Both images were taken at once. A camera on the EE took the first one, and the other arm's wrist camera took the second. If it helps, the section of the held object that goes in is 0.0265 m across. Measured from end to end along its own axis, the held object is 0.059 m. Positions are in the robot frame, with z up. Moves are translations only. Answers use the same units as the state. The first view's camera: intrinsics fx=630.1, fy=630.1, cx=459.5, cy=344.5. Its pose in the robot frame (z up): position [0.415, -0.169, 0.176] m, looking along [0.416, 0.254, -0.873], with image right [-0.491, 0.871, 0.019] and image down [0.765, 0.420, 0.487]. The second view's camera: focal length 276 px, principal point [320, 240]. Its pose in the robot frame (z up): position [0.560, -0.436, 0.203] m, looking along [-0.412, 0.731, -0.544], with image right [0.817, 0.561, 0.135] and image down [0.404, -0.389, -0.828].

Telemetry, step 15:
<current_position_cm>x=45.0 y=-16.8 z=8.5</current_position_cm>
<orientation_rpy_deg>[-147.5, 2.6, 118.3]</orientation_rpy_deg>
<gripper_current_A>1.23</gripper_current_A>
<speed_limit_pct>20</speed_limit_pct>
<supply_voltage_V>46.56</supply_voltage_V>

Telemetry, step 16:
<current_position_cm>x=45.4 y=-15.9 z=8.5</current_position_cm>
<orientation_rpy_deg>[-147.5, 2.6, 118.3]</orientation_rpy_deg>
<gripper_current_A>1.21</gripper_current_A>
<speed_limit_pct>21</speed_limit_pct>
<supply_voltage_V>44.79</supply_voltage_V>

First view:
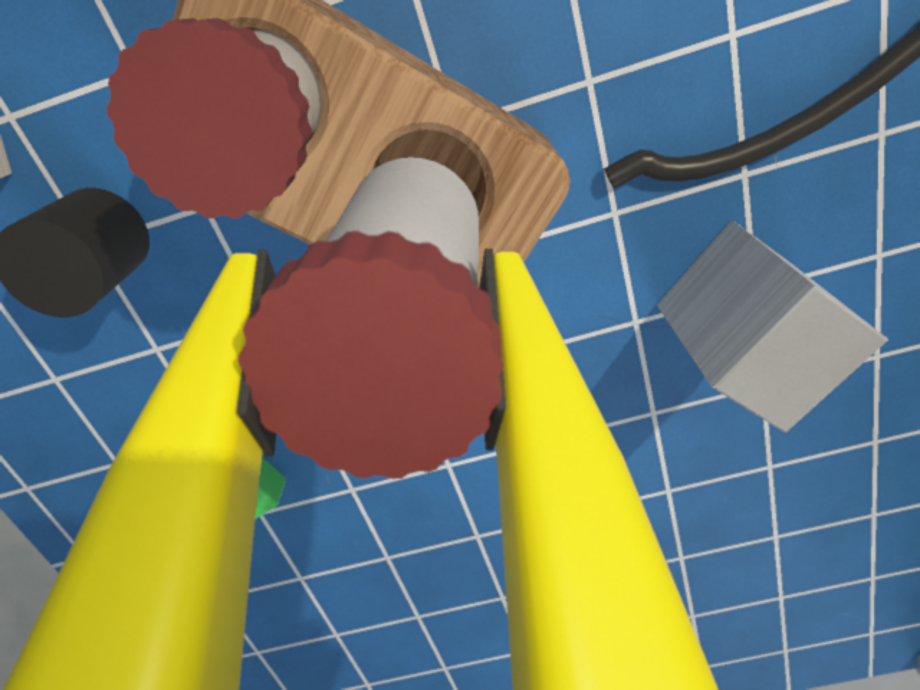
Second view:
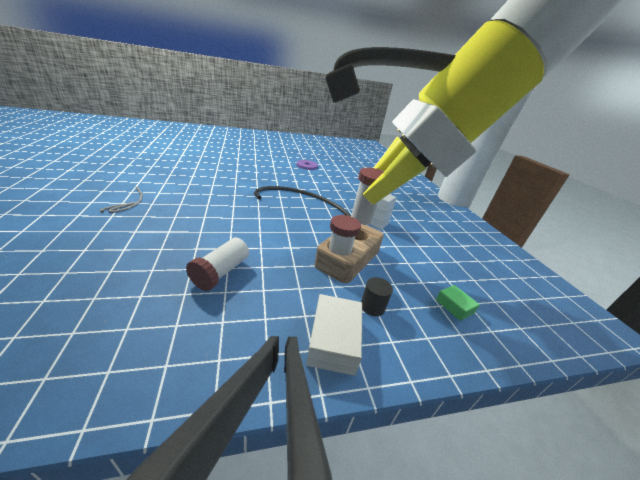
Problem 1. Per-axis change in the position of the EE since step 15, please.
x=0.4 y=0.9 z=0.0
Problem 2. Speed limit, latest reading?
21%
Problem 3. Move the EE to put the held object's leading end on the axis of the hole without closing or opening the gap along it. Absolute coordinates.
x=45.3 y=-15.7 z=8.5
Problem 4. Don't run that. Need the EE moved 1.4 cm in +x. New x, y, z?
x=46.8 y=-15.9 z=8.5
